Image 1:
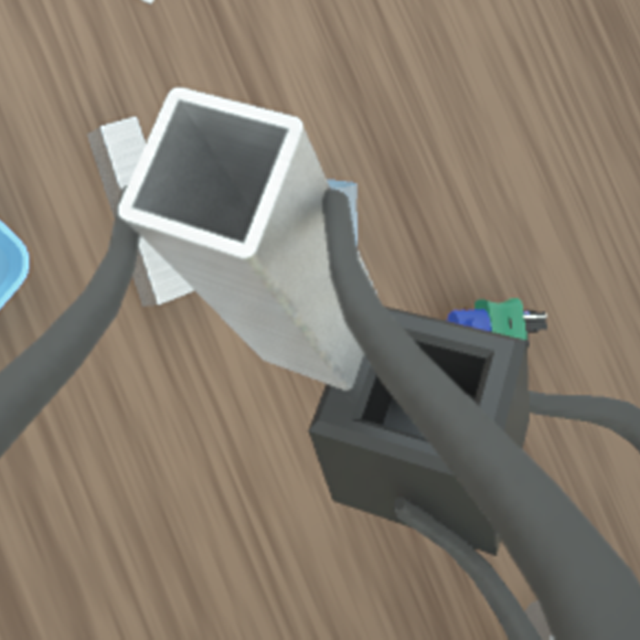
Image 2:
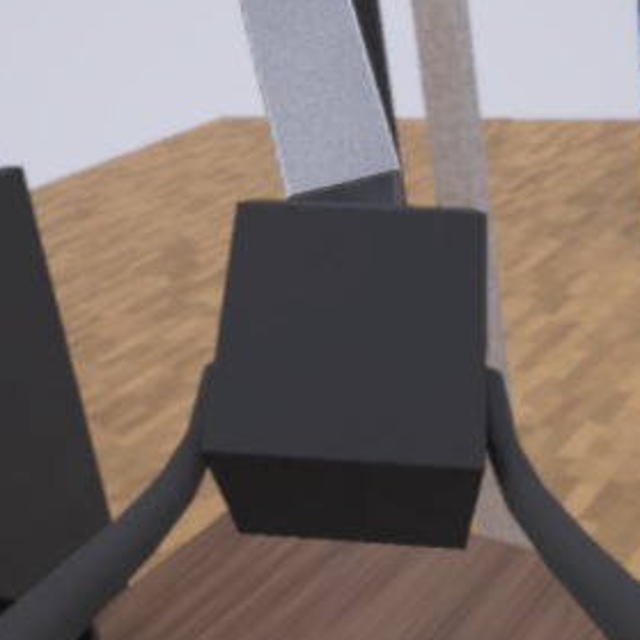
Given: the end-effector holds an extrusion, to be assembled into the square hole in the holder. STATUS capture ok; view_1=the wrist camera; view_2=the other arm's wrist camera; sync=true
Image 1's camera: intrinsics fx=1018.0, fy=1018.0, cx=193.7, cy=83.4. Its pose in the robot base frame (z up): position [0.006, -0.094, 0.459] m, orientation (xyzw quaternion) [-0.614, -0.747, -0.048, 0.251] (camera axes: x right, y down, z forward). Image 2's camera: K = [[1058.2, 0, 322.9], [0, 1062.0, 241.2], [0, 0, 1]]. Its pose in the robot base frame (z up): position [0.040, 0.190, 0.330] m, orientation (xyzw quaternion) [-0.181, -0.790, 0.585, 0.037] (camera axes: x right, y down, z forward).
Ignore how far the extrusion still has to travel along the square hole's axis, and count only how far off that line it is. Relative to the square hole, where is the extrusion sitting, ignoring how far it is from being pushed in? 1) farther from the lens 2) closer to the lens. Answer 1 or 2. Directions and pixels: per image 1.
1
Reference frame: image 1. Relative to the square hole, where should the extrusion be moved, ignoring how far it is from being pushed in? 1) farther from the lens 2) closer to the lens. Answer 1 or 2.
2
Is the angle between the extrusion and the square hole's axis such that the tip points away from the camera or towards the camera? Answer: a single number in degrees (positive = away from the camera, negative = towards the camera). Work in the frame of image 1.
18
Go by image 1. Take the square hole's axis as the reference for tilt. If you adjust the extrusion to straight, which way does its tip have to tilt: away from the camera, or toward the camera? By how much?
Toward the camera, 18 degrees
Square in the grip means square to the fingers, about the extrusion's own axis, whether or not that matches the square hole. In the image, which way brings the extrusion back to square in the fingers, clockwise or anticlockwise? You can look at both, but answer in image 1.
anticlockwise
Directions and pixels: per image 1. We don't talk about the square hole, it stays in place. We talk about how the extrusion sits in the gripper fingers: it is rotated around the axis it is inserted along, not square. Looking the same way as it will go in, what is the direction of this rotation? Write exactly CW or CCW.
CW
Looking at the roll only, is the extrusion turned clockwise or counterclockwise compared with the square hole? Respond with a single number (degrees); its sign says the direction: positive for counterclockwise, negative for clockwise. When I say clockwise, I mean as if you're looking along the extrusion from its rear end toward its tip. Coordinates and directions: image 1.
-3
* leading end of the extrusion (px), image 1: (320, 328)
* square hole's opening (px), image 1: (423, 385)
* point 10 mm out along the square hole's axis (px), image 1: (419, 360)
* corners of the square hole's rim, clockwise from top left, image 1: (389, 330), (486, 354), (461, 445), (359, 415)
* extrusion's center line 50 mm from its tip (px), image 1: (268, 253)
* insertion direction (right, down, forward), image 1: [0.24, 0.70, 0.67]
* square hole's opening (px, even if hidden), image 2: (360, 257)
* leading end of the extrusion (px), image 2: (347, 208)
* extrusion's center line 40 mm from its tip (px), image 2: (299, 26)
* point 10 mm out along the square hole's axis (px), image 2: (364, 201)
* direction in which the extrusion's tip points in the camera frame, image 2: [0.22, 0.88, -0.42]
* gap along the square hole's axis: 2.0 cm
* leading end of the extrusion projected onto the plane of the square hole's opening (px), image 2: (339, 311)
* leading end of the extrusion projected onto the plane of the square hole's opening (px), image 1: (334, 377)
